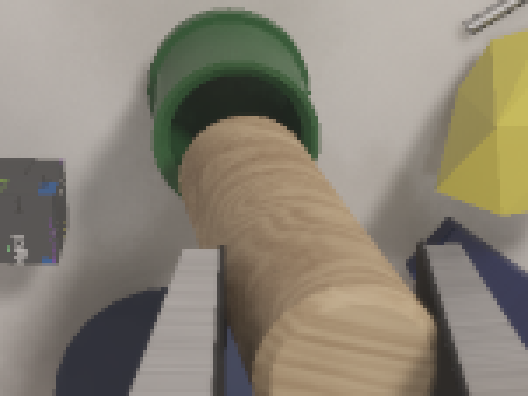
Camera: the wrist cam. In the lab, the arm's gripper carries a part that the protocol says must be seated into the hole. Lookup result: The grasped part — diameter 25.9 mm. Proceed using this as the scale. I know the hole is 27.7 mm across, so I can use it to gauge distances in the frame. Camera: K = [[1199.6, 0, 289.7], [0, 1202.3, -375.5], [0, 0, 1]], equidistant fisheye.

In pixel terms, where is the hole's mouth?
[236, 140]
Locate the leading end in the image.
[243, 173]
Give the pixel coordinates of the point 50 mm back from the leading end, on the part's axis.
[294, 270]
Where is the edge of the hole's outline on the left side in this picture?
[170, 149]
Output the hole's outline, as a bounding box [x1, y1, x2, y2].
[169, 76, 303, 201]
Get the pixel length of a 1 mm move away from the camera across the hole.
4.5
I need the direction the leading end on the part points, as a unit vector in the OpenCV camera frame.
[-0.20, 0.12, 0.97]
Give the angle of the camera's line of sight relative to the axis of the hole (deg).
17.6°
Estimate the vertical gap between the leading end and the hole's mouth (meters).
0.0102 m
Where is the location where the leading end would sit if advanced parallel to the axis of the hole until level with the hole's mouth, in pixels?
[240, 158]
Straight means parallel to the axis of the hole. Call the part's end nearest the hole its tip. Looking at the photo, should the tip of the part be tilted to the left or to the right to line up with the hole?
To the right.
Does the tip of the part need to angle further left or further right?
Further right
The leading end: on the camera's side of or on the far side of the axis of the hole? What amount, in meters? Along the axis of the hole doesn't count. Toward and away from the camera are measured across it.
Far side, 0.0040 m
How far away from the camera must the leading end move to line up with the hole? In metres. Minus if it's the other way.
-0.0040
